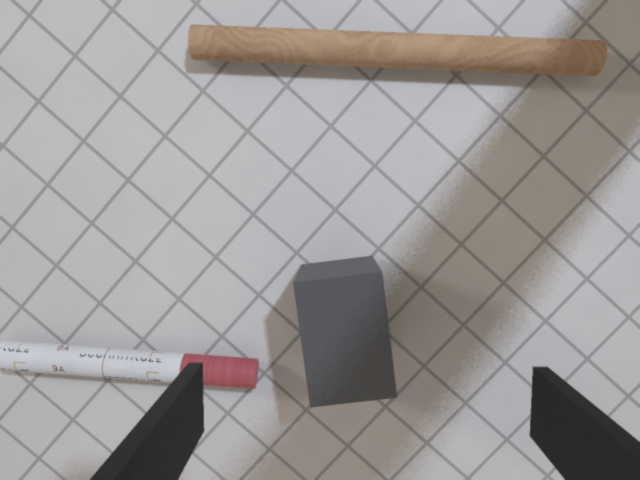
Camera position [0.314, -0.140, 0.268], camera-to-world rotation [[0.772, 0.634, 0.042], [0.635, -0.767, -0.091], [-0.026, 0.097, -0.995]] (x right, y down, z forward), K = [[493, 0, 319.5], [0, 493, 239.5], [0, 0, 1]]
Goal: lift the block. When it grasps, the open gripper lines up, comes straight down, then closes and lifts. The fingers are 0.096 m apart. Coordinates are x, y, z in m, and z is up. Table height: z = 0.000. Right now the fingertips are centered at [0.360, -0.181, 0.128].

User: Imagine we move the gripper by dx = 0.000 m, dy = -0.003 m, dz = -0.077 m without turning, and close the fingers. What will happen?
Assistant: It's held firmly, and lifts cleanly.

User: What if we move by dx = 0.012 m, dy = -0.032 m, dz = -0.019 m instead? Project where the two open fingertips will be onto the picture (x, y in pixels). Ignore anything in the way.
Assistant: [188, 464] and [469, 469]

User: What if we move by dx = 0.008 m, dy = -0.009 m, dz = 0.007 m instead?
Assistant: [202, 446] and [541, 451]

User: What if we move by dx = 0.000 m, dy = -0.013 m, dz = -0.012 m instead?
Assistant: [190, 410] and [488, 414]

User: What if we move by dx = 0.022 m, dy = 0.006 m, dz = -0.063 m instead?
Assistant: [290, 356] and [519, 359]

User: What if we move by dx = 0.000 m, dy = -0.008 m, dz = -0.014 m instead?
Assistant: [199, 398] and [496, 402]

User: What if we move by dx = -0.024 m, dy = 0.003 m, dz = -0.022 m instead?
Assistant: [170, 318] and [455, 320]
